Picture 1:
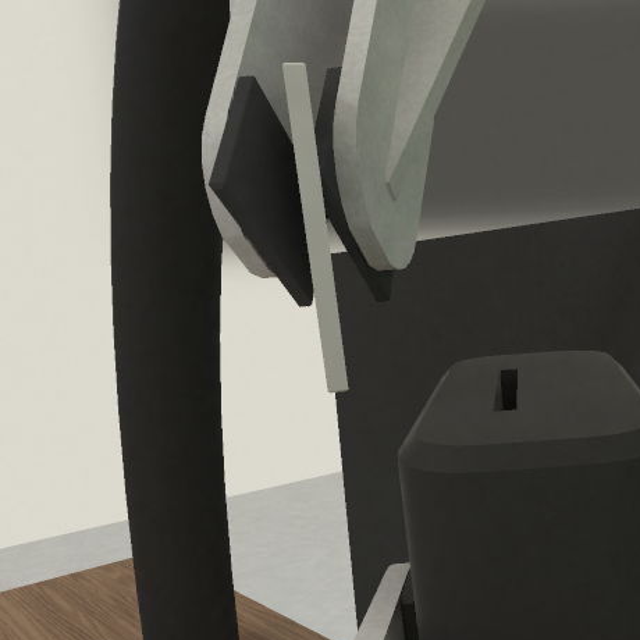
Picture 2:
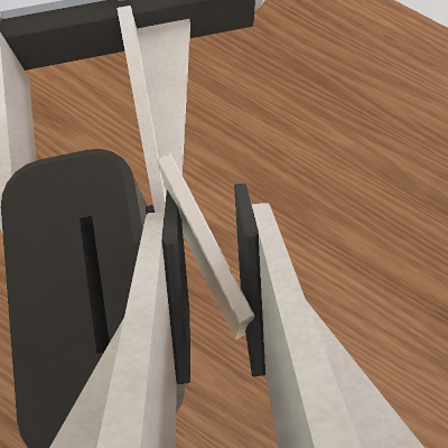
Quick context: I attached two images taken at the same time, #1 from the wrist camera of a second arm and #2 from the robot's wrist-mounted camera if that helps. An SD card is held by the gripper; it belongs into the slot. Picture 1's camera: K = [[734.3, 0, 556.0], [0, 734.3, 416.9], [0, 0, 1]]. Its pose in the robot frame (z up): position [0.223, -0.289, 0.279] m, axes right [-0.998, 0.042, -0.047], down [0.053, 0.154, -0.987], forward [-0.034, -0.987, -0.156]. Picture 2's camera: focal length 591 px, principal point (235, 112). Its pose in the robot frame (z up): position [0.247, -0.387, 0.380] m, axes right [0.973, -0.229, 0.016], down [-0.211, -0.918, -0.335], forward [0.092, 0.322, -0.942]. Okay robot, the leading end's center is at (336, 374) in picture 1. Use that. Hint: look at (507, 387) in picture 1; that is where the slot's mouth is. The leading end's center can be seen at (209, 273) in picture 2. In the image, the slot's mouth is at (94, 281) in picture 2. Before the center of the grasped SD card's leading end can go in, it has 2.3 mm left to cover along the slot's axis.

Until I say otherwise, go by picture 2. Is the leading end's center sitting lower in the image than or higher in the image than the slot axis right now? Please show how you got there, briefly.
Leading end at (209, 273), slot at (94, 281)
Gap along the axis ≈ 2.3 mm
Pushed straight in, it lands at (209, 275)
Its miss has a component of 6.1 px toward the top of the picture
Scale that way ≈ 5.68 px/mm
Offset = 6.1 / 5.68 = 1.1 mm
Answer: higher
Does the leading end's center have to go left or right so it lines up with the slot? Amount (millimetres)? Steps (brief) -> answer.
Leading end at (209, 273), slot at (94, 281)
Gap along the axis ≈ 2.3 mm
Pushed straight in, it lands at (209, 275)
Its miss has a component of 114.7 px right
Scale that way ≈ 5.53 px/mm
Offset = 114.7 / 5.53 = 20.7 mm
Answer: left, 20.7 mm
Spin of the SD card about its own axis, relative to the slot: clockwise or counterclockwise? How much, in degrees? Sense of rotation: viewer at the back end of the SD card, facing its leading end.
counterclockwise, 15°
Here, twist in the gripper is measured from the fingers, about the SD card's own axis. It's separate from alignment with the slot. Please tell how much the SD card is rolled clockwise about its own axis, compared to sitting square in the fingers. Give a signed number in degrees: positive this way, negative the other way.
-23
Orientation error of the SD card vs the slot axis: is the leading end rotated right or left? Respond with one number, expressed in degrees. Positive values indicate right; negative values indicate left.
0
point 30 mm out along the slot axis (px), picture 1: (485, 113)
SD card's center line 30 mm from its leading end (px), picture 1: (300, 108)
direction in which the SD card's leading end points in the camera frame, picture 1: [0.06, 0.97, 0.24]
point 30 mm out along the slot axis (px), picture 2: (49, 247)
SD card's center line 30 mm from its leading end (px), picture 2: (203, 236)
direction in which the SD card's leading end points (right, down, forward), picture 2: [-0.02, 0.41, 0.91]
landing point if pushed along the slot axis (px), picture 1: (338, 393)
